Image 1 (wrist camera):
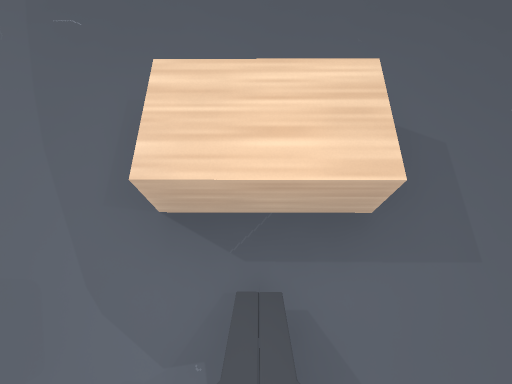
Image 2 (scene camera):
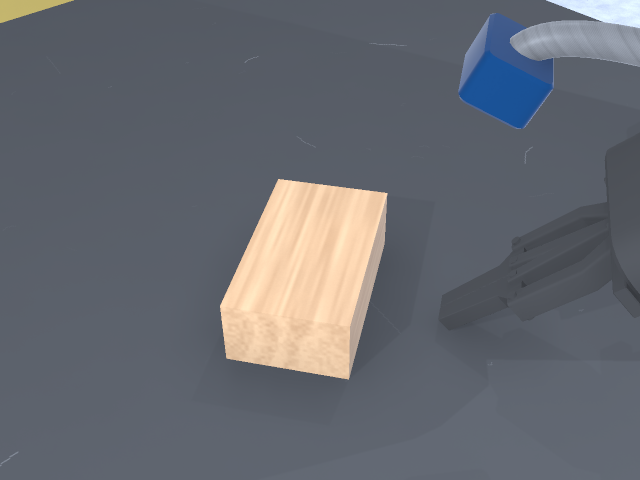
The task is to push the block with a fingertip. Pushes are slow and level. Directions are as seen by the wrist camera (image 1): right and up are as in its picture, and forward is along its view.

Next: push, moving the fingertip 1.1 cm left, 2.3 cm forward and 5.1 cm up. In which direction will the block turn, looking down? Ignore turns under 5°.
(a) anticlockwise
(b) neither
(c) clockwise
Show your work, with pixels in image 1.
The push goes from [259, 300] to [236, 179].
In image 1, it goes mostly up.
The center of mass is at [265, 138]. Projected to the push's height, it's at [265, 151].
The push's line passes left of the center of mass.
Pushing up, left of the center of mass, turns it clockwise.
Answer: c
